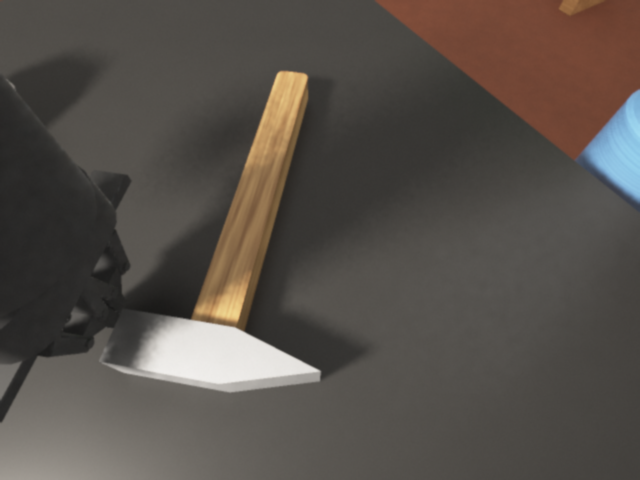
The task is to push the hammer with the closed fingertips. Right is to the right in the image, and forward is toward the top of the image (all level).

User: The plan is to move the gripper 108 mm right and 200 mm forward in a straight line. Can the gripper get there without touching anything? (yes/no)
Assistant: no
